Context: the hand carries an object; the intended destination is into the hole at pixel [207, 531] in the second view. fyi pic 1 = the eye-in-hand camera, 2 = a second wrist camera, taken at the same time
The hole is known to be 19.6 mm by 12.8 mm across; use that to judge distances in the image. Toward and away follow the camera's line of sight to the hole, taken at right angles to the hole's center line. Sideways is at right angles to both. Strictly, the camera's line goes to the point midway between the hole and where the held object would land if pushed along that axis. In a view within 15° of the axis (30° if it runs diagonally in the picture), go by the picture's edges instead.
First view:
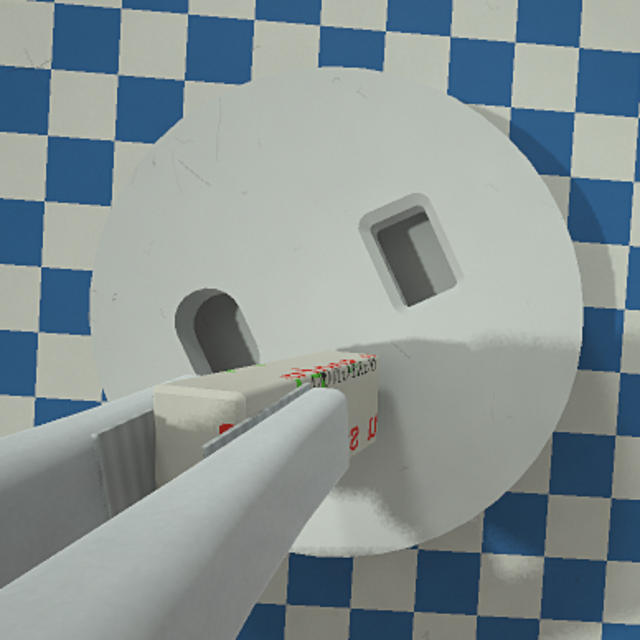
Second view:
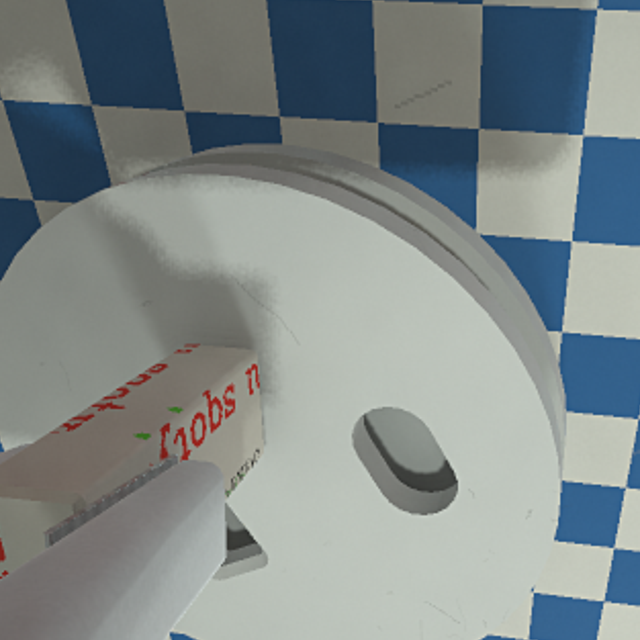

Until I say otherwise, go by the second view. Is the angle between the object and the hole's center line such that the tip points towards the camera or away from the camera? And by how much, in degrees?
9° away
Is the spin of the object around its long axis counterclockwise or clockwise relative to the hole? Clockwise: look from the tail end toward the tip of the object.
Clockwise
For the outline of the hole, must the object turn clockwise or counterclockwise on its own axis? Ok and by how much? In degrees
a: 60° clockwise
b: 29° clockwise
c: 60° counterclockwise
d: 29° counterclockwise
d
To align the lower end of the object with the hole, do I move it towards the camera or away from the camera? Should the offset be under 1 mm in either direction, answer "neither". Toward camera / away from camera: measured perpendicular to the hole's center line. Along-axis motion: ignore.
Away
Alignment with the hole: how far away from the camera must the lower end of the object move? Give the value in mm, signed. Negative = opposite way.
31.1
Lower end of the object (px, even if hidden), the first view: x=351, y=396
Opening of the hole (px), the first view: x=411, y=253
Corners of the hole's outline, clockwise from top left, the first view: x=365, y=224, x=419, y=200, x=457, y=283, x=403, y=307
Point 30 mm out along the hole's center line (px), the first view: x=372, y=212
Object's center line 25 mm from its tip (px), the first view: x=293, y=420
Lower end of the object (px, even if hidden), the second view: x=227, y=400
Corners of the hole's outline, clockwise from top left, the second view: x=151, y=502, x=201, y=483, x=261, y=559, x=213, y=574
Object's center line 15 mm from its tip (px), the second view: x=187, y=435
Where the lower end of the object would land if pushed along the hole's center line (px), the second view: x=231, y=394
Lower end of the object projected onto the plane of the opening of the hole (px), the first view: x=354, y=396
